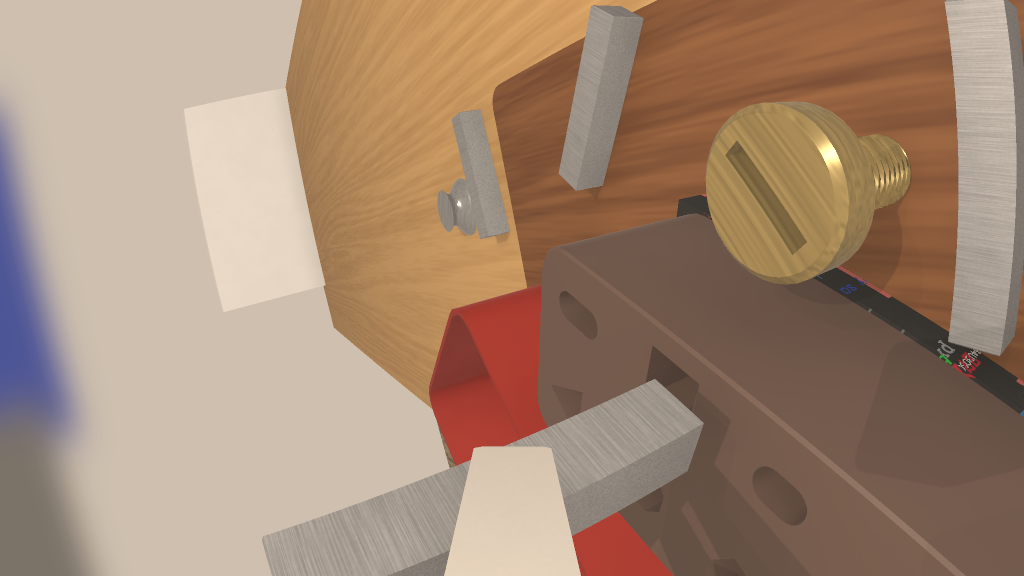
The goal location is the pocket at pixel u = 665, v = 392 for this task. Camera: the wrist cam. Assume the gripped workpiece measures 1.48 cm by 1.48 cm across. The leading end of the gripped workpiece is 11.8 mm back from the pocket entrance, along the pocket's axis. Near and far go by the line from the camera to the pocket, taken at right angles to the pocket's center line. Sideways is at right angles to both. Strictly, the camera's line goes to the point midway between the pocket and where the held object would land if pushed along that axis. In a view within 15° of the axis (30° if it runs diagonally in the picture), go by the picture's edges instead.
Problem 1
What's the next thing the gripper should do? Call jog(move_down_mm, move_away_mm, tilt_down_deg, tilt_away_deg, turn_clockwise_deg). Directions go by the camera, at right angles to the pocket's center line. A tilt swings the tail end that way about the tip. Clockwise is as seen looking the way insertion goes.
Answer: jog(-7.3, 14.6, -2, 0, -2)

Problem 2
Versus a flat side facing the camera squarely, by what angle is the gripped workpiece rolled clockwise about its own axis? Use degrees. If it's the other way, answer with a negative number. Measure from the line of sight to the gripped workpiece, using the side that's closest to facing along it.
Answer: -31

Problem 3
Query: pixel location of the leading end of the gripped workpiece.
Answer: [673, 424]

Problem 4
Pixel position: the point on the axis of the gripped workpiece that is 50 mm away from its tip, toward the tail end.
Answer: [450, 531]

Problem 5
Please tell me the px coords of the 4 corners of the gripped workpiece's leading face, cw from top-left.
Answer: [657, 380], [703, 422], [688, 467], [646, 426]

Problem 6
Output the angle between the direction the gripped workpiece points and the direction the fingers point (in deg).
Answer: 61°

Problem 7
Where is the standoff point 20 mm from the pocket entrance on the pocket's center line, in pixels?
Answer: [597, 422]

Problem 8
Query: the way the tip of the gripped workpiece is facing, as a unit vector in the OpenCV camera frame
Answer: [0.87, -0.27, 0.41]

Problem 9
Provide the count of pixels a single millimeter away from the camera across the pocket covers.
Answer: 2.4

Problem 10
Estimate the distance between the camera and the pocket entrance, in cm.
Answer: 13.7 cm

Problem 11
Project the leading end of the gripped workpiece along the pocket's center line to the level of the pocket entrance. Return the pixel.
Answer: [712, 404]

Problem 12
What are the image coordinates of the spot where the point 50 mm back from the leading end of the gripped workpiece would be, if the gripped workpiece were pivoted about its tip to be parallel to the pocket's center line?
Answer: [448, 524]
